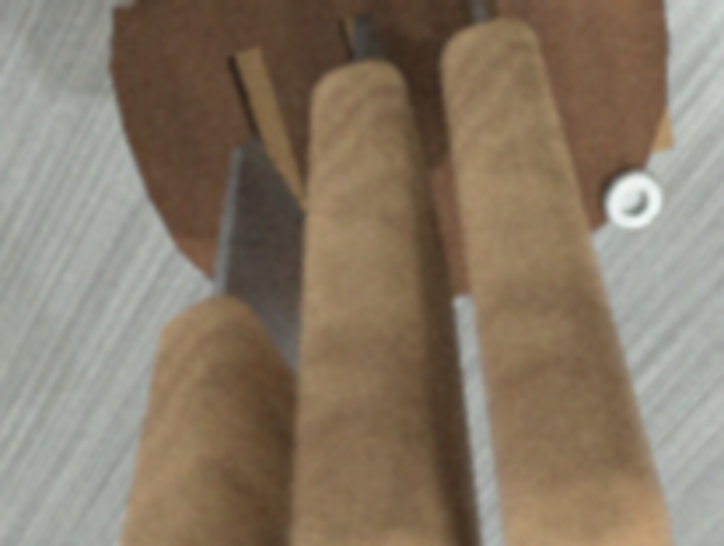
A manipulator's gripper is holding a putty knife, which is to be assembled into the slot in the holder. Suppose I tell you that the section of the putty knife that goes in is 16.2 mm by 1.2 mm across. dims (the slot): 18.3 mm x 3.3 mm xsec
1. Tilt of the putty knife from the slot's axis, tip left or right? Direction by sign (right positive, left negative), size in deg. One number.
0
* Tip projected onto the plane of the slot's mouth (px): (287, 187)
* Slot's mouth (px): (272, 148)
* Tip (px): (286, 188)

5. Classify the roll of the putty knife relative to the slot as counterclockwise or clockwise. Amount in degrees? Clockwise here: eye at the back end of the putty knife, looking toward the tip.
15 degrees counterclockwise

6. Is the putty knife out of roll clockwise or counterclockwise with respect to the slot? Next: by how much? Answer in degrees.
15 degrees counterclockwise

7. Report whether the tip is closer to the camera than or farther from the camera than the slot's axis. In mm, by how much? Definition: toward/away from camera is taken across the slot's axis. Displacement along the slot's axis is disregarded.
4 mm farther

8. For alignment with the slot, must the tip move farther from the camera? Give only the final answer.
No
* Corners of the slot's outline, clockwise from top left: (225, 57), (258, 46), (316, 232), (285, 241)

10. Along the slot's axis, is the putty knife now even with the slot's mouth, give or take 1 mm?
Yes
